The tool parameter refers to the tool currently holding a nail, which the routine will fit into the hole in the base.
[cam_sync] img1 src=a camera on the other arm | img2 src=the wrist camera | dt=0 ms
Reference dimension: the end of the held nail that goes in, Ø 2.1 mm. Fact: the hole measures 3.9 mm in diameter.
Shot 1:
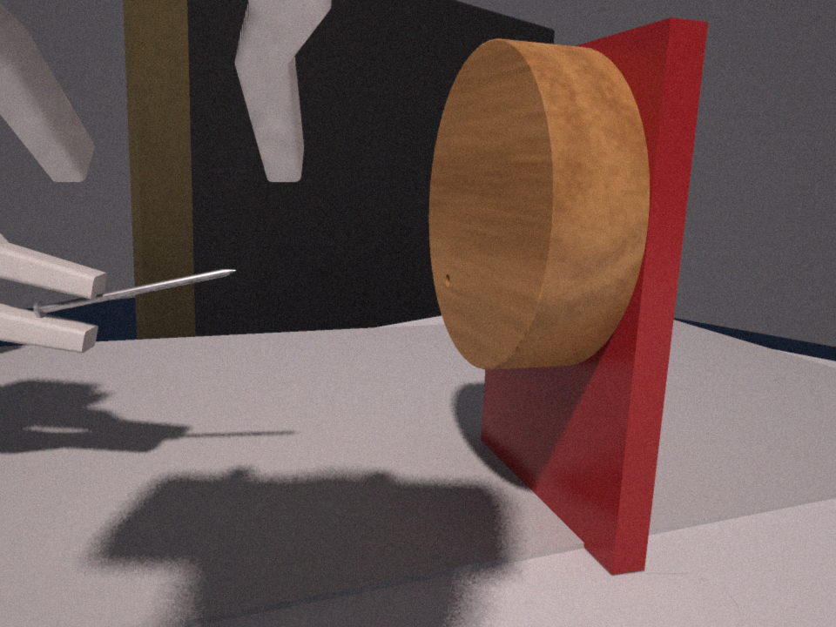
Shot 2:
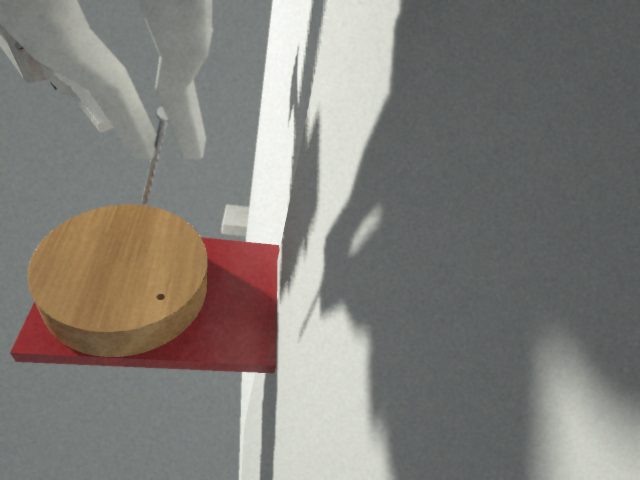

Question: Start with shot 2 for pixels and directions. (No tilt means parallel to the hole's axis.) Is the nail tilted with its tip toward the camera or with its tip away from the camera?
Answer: It's tilted 19° with its tip away from the camera.
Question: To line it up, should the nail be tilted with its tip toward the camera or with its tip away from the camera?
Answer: Tilt it 19° with its tip toward the camera.
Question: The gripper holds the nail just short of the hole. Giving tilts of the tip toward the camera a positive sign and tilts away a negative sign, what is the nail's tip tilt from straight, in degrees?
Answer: -19°
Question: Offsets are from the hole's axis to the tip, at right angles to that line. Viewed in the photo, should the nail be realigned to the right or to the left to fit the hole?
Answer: Right
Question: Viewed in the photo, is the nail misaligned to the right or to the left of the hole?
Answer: Left
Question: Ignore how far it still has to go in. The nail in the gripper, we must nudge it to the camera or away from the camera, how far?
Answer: To the camera, 1.2 mm.
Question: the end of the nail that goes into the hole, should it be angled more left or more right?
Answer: right
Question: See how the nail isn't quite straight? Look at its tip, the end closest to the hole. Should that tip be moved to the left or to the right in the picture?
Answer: Right
